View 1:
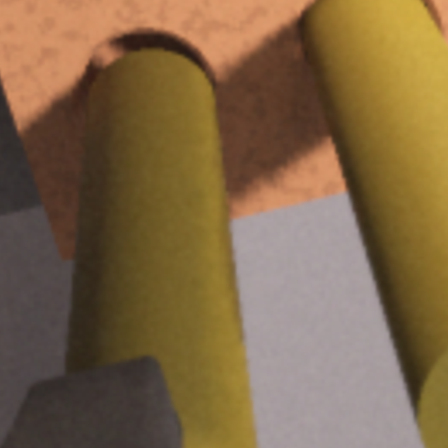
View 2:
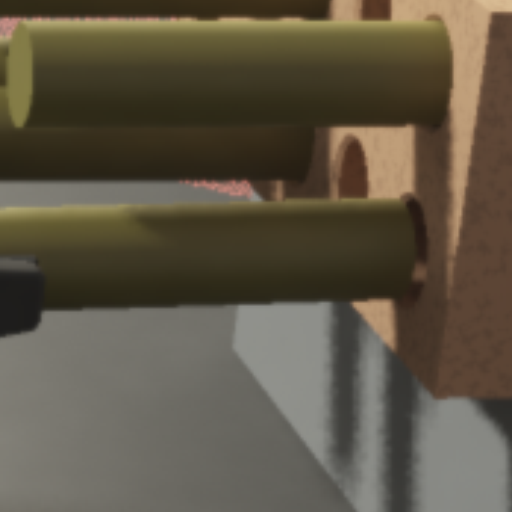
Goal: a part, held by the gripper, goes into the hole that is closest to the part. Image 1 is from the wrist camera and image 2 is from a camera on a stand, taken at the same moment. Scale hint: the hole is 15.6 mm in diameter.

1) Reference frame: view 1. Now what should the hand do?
Swing the part's rear end 3.0 degrees closer to the camera, pivoting on its tip. Move the part 0.8 mm left. Then slide it straight in.
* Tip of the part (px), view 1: [151, 107]
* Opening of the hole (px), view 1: [145, 95]
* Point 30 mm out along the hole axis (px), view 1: [142, 240]
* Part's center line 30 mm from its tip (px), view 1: [154, 272]
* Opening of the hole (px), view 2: [406, 251]
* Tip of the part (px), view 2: [395, 248]
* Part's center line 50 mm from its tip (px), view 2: [71, 258]
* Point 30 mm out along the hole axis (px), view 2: [210, 252]
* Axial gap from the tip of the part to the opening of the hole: 2.1 mm
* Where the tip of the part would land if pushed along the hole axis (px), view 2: [408, 248]
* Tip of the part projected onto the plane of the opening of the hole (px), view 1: [151, 99]

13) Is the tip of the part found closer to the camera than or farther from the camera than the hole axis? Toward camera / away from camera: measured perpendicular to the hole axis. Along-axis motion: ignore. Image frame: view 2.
Closer

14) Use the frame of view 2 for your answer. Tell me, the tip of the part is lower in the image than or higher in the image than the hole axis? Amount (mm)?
Higher, 0.3 mm
